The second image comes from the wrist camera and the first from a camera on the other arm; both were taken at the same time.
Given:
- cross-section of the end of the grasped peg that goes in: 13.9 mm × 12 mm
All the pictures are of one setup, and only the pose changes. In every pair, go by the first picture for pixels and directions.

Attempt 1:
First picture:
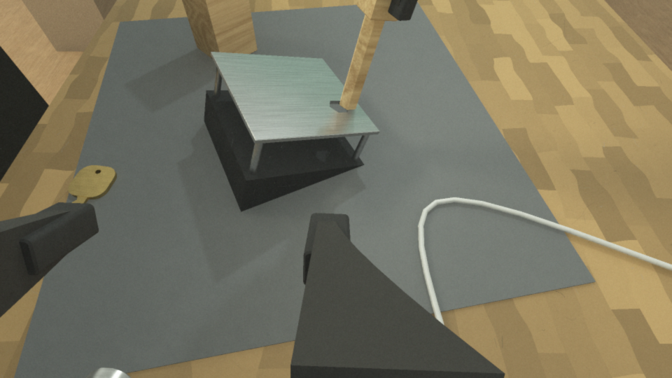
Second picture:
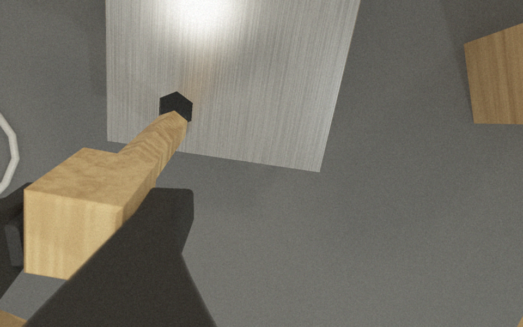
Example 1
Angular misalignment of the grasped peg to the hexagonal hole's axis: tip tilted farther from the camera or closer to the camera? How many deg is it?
4° farther
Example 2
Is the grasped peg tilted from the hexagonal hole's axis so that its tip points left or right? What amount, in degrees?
4° right
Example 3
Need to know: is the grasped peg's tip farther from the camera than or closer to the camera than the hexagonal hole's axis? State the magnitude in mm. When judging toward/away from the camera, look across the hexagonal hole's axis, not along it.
4.1 mm farther
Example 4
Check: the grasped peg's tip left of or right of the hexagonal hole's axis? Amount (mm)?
5.6 mm right
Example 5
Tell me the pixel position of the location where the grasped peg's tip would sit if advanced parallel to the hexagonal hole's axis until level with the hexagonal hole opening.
(347, 106)
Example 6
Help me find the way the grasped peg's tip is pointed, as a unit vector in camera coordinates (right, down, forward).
[-0.23, 0.65, 0.72]

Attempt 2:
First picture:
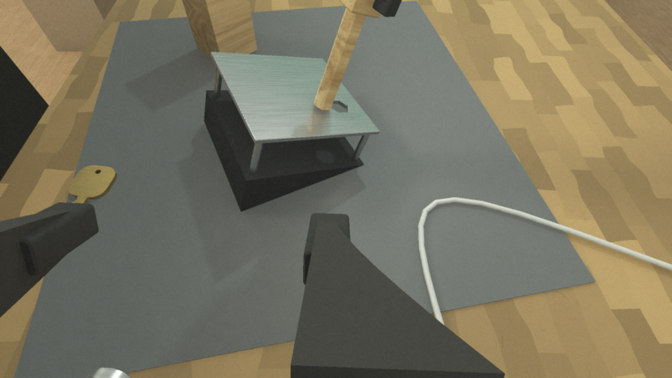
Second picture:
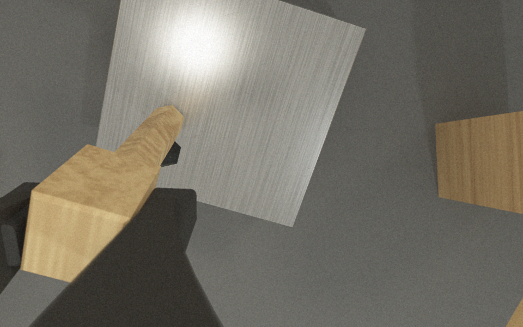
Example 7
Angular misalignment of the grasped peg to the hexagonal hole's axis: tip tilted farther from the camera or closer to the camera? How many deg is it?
2° closer
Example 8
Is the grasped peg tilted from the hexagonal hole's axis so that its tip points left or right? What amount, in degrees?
0°
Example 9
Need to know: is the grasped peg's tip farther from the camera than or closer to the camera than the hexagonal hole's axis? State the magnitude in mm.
9.8 mm closer
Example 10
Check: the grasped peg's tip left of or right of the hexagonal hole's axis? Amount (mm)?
11.3 mm left
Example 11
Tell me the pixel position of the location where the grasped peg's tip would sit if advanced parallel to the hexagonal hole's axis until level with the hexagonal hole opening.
(321, 107)
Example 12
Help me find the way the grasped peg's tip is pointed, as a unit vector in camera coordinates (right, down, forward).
[-0.33, 0.69, 0.65]

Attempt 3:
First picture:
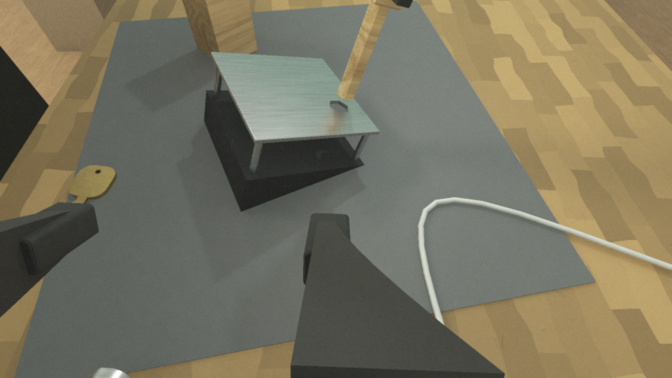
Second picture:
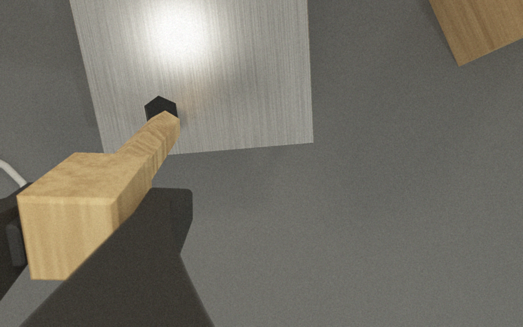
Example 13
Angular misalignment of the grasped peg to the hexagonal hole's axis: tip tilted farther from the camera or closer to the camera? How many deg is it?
1° closer
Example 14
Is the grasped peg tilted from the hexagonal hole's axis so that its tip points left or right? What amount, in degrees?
1° right
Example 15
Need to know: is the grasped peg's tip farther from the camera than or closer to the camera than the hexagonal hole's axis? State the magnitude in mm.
4.9 mm farther
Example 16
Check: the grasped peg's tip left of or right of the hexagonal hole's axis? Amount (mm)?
1.3 mm right
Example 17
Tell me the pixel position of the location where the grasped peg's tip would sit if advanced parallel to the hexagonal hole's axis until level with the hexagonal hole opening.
(341, 104)
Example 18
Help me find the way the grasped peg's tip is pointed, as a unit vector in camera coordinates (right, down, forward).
[-0.31, 0.68, 0.67]
